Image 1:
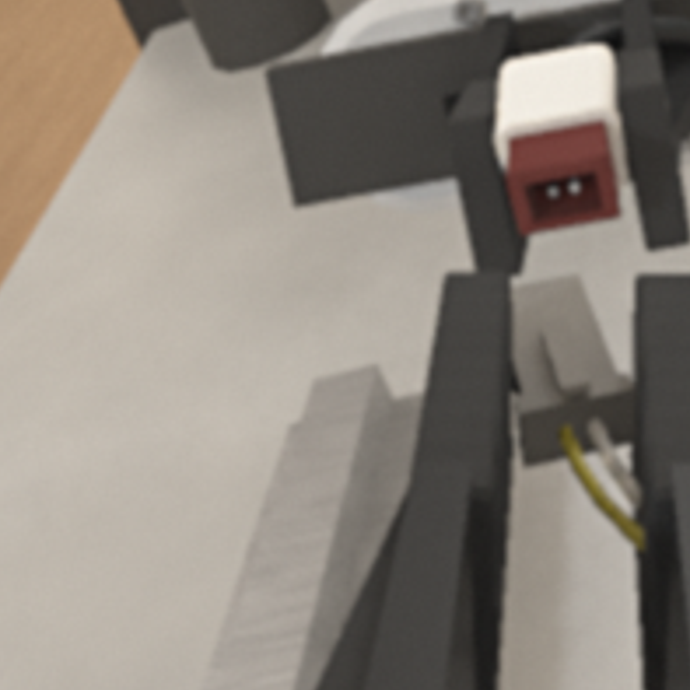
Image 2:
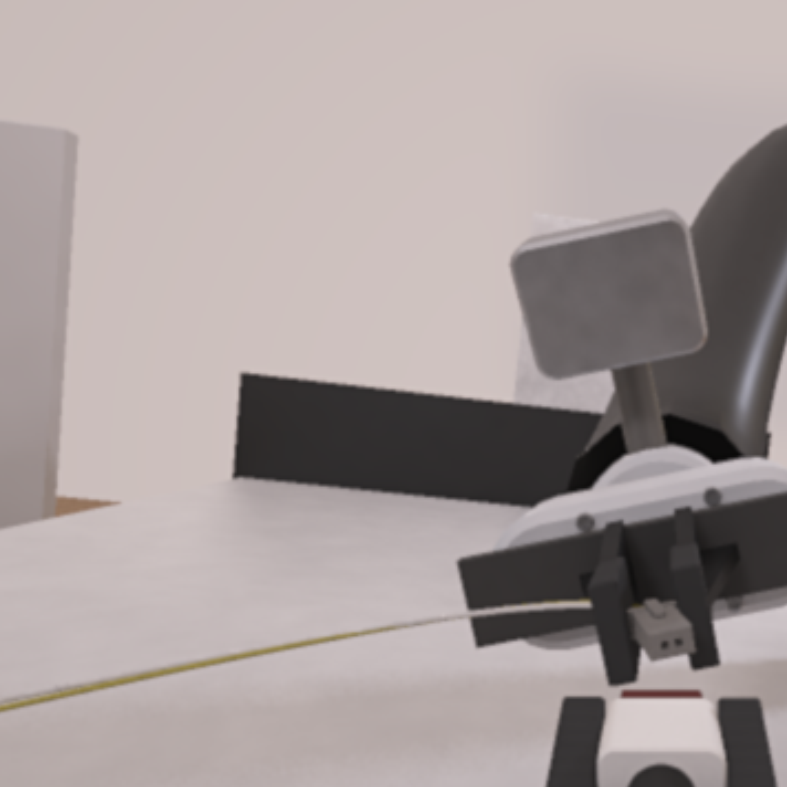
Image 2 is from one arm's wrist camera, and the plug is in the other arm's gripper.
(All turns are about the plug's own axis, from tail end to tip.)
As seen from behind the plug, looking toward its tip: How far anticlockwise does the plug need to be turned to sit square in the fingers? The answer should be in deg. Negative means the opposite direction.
-4
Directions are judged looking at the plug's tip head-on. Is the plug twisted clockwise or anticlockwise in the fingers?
Clockwise
